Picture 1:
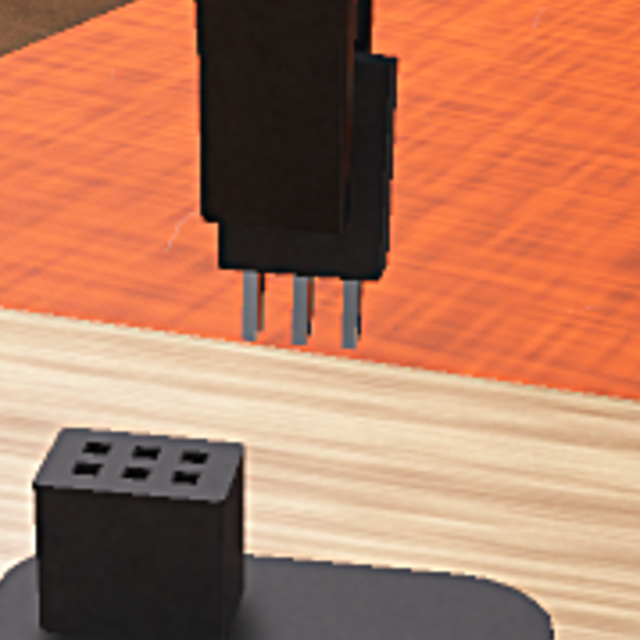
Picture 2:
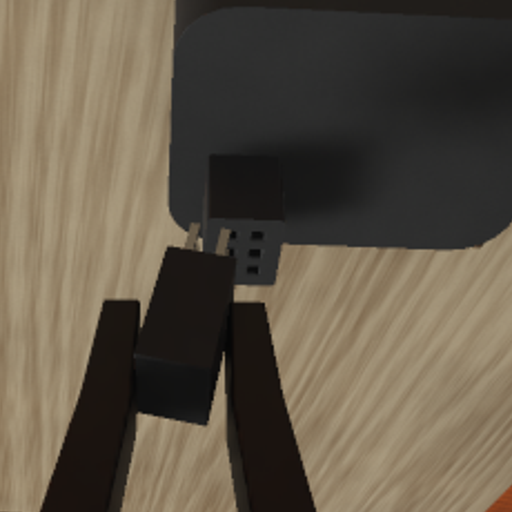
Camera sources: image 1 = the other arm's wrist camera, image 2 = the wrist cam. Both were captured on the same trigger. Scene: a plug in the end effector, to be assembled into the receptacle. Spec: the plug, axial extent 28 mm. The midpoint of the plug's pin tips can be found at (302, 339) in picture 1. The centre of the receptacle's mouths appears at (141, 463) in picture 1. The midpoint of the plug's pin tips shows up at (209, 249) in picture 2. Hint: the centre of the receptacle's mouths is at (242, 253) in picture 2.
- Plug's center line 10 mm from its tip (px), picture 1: (305, 240)
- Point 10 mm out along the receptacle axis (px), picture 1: (139, 372)
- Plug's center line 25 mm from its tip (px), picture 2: (176, 374)
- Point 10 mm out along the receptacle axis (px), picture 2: (243, 295)
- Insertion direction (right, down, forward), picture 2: [0.00, -0.73, 0.68]
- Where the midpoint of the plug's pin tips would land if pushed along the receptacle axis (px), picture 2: (209, 196)
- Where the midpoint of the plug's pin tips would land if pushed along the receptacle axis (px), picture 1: (300, 448)
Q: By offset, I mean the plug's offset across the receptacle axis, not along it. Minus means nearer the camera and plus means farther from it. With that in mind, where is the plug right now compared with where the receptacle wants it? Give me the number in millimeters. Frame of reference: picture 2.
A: -16.1 mm
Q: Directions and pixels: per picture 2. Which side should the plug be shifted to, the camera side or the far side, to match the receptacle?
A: The far side, 16.1 mm.
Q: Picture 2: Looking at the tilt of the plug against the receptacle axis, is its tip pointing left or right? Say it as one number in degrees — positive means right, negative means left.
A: 11
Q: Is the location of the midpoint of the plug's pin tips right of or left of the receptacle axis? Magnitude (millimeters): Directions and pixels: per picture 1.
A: Right, 16.5 mm
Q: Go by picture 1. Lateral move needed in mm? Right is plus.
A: -16.5 mm
